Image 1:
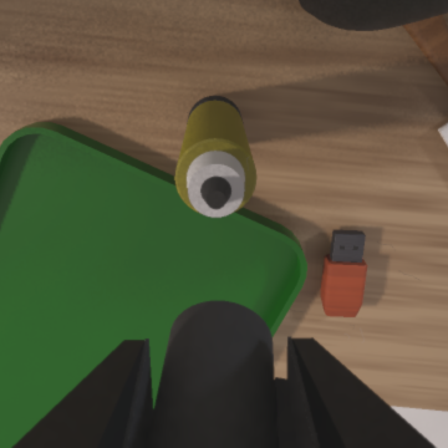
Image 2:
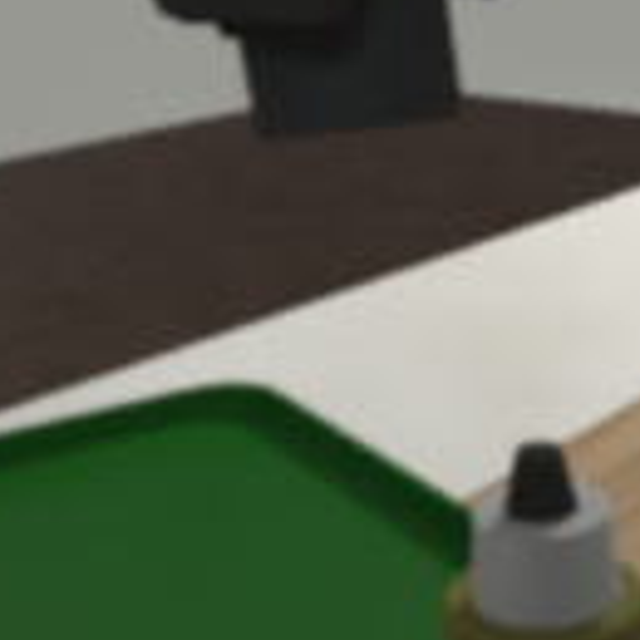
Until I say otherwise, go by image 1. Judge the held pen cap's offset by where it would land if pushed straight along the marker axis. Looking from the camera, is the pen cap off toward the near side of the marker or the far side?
Far side
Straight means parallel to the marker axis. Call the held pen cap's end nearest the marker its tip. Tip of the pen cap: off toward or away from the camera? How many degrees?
Toward, 8°
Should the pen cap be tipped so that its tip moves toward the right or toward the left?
Its tip should move toward the left.
